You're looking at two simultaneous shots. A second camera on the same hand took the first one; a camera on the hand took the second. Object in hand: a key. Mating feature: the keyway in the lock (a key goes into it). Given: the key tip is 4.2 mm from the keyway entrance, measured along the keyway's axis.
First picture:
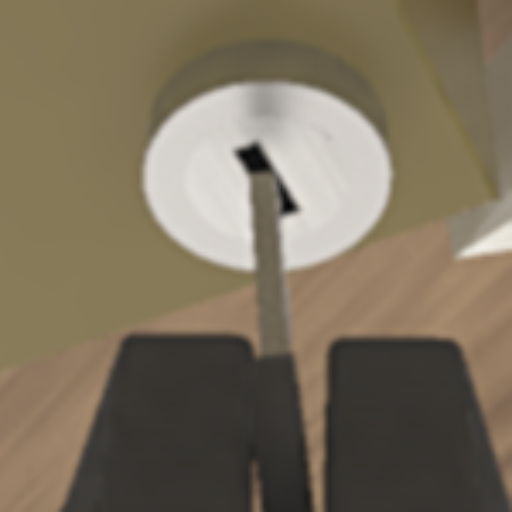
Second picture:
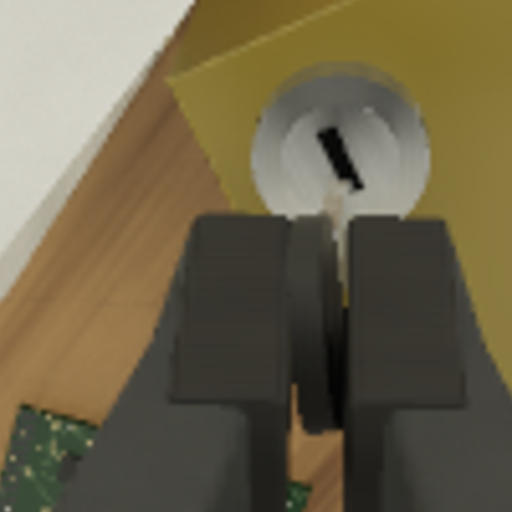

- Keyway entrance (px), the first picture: (267, 180)
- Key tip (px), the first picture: (264, 189)
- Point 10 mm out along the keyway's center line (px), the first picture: (267, 257)
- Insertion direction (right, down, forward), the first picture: [0.00, -0.73, 0.69]
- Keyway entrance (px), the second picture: (340, 160)
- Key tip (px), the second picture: (341, 193)
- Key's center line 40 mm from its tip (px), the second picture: (314, 345)
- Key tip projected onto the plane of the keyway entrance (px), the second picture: (341, 180)
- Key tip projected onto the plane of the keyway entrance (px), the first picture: (265, 158)
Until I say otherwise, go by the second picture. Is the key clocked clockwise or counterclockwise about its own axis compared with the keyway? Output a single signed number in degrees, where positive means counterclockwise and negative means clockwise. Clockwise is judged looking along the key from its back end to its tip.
-19
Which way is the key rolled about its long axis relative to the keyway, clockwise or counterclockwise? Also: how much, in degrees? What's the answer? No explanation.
Clockwise, 19 degrees
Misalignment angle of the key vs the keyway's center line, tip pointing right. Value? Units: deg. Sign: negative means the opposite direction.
3
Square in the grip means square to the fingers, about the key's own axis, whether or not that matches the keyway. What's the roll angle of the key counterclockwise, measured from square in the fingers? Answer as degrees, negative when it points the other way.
6
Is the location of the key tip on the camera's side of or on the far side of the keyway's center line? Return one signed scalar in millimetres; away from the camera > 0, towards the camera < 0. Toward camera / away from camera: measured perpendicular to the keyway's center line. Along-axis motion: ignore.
2.6
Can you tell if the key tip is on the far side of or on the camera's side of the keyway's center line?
Far side
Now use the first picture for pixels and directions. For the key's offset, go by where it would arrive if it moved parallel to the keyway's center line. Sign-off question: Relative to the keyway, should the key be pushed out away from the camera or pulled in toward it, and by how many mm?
Out away from the camera, 2.6 mm
